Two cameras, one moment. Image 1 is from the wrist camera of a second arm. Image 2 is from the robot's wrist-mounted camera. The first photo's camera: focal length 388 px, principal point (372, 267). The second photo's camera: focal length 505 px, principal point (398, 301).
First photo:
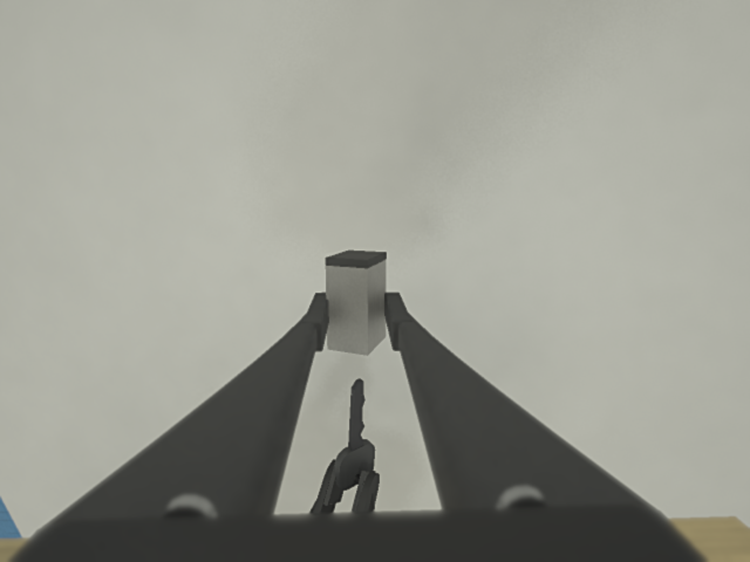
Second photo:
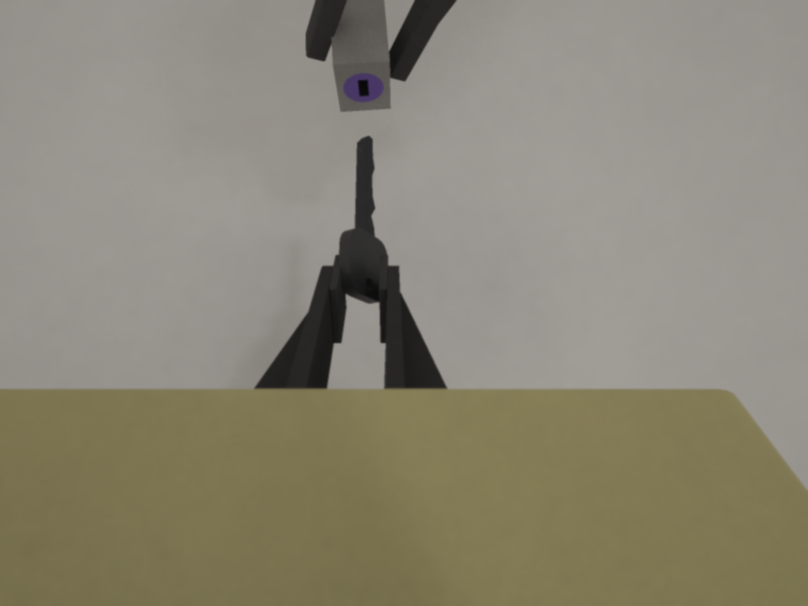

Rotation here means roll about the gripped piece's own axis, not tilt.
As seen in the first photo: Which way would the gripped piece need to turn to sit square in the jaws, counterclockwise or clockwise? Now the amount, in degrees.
31.0 degrees counterclockwise
